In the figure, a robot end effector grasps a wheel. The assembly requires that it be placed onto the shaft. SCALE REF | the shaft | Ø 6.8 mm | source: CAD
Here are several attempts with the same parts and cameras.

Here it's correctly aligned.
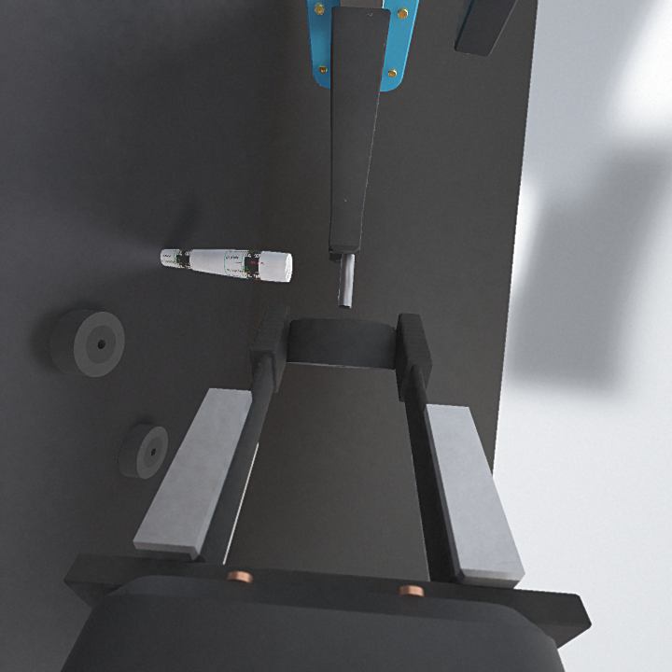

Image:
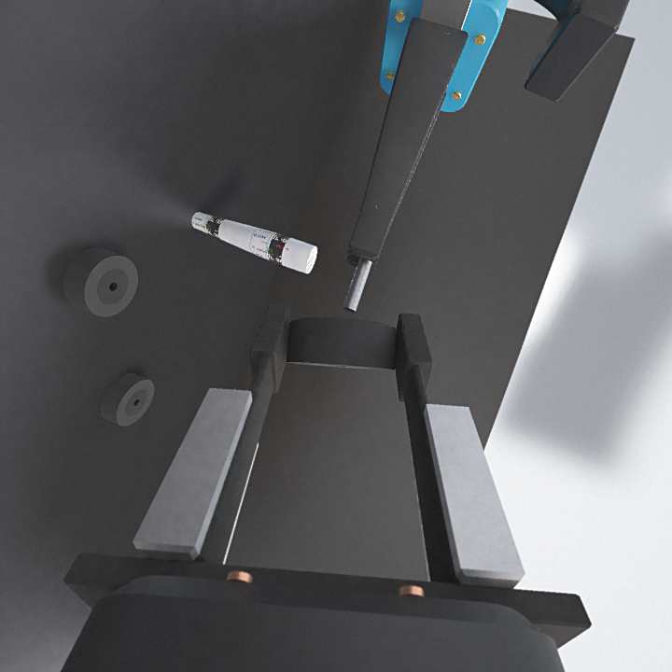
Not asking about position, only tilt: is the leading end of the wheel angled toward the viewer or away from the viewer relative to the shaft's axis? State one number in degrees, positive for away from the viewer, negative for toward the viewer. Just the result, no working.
0
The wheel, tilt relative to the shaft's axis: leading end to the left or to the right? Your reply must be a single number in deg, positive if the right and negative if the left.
-15
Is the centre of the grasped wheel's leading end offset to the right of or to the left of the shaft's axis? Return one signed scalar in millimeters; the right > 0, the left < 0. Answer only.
-0.1
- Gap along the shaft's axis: 8.3 mm

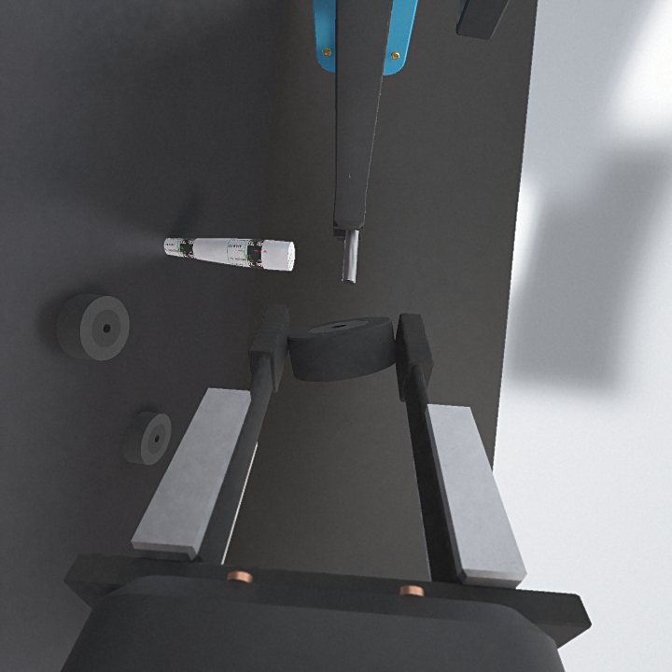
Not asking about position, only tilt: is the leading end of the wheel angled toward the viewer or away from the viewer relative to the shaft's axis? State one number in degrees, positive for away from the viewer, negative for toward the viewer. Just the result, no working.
-16
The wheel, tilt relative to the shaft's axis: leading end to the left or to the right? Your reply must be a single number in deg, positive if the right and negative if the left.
-13
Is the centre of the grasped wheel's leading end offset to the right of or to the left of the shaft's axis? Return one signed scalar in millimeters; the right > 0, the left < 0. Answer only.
-3.5
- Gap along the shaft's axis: 22.8 mm

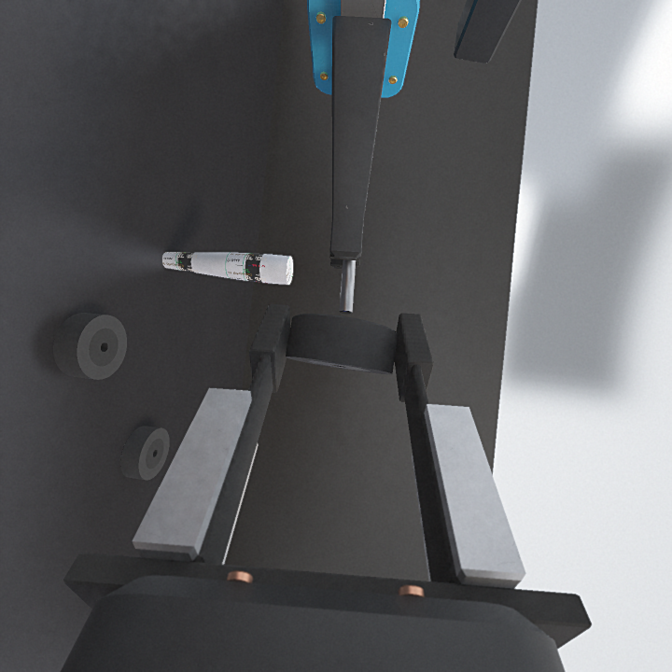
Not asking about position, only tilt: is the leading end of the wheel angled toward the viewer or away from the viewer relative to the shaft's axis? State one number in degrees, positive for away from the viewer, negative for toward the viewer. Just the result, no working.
1
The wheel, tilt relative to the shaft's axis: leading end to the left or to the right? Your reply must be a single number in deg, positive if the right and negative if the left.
5
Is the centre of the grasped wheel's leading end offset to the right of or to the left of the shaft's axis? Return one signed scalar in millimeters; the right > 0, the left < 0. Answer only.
0.1
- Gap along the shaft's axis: 7.2 mm

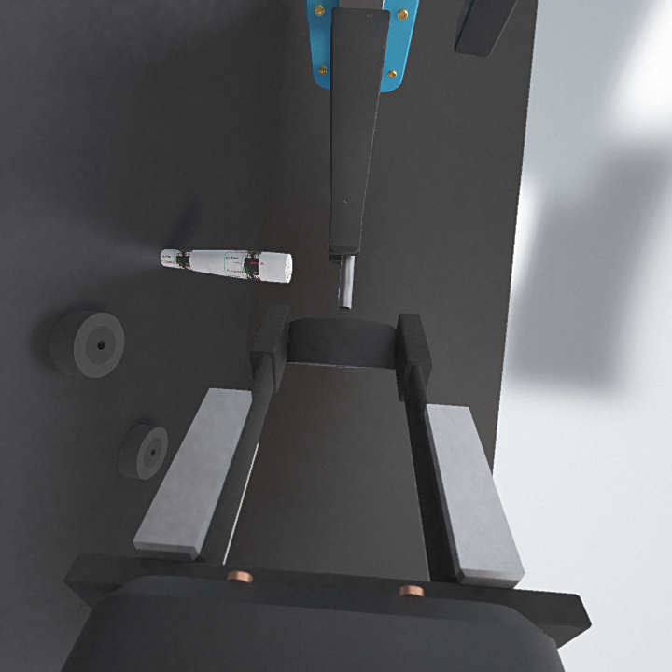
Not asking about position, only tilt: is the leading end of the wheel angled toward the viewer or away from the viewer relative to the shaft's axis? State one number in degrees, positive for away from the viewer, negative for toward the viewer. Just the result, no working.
0
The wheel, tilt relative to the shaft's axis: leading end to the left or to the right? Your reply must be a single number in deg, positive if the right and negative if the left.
0
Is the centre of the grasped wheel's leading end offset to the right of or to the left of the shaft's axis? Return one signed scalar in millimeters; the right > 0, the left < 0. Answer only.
0.0
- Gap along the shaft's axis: 8.7 mm

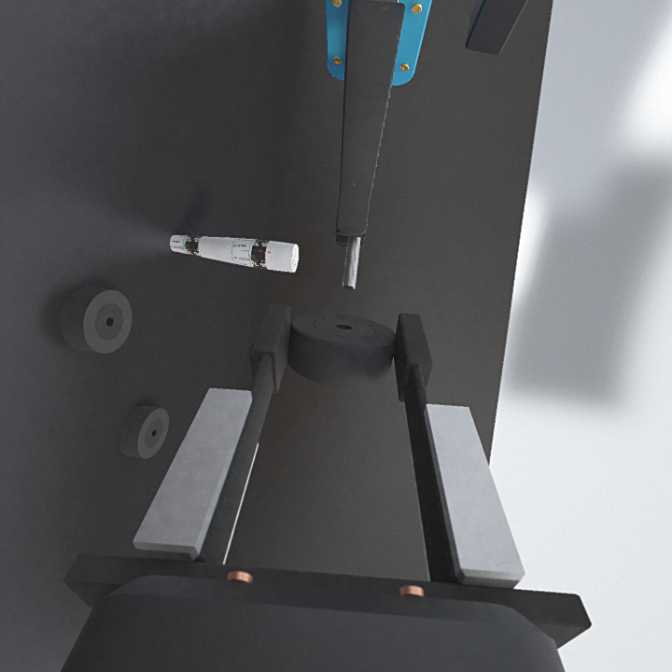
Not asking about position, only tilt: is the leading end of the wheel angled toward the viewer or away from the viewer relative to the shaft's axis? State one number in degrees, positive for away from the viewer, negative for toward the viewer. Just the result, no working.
-24
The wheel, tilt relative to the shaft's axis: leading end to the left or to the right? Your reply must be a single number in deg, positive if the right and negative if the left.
2
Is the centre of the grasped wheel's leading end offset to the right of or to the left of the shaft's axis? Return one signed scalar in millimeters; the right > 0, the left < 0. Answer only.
0.0
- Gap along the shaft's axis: 21.0 mm

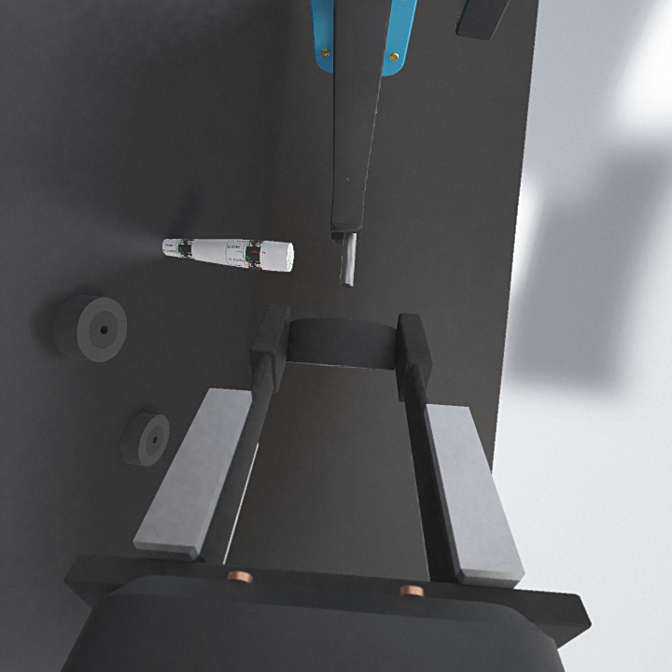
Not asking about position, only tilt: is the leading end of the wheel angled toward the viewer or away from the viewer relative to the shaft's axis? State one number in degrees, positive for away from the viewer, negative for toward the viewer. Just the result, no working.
0
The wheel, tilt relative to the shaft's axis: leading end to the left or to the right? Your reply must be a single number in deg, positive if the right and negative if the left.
0
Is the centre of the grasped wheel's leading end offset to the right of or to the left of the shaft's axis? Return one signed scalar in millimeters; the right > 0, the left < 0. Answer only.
0.0
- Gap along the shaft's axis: 20.4 mm

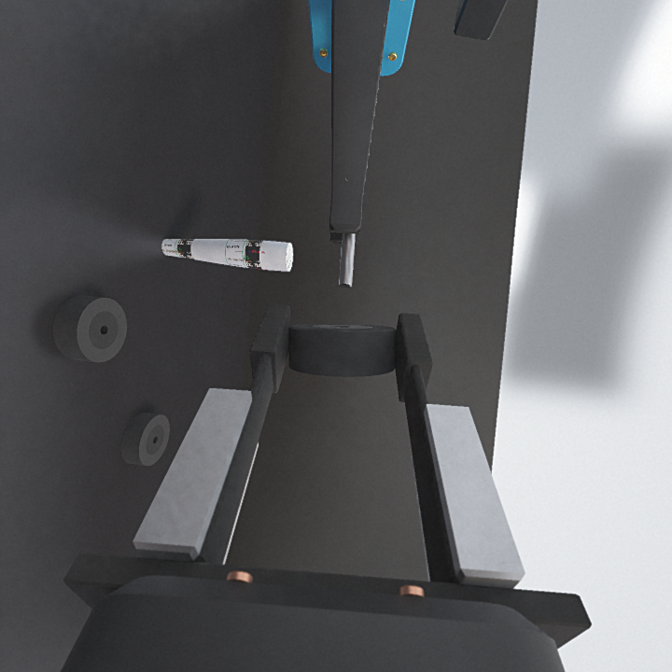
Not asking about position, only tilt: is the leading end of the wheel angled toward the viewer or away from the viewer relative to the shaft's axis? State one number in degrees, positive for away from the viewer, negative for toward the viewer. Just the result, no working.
-11
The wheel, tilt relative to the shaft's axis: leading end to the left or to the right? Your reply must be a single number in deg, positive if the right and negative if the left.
-3
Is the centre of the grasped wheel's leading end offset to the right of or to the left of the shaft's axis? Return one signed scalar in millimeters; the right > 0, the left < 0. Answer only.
0.0
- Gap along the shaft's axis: 20.5 mm
